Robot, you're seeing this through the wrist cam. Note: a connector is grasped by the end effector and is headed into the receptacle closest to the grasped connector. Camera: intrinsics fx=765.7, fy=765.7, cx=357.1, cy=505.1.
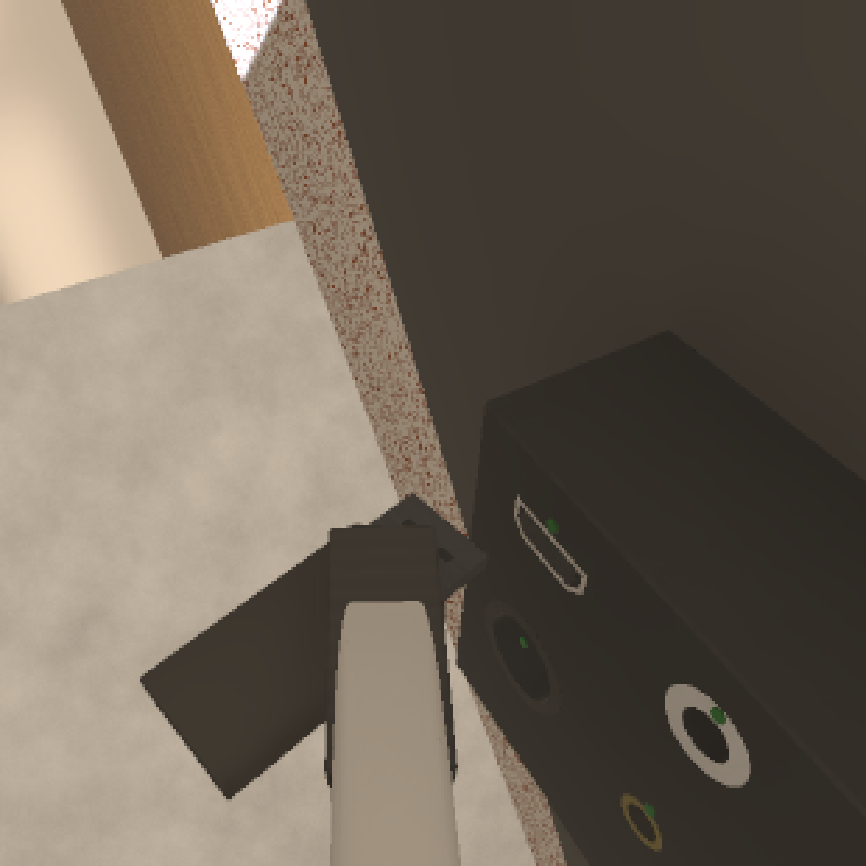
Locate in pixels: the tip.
[449, 532]

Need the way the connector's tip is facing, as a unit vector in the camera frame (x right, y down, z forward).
[0.75, -0.53, 0.39]

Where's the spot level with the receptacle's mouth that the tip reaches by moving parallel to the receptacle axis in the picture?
[526, 498]

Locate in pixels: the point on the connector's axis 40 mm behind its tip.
[201, 722]

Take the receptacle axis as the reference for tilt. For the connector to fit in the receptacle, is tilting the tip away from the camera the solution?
No

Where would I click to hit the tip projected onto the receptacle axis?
[470, 584]

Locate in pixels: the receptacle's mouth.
[547, 548]

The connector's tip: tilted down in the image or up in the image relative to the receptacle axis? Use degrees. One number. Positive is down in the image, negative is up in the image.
-13
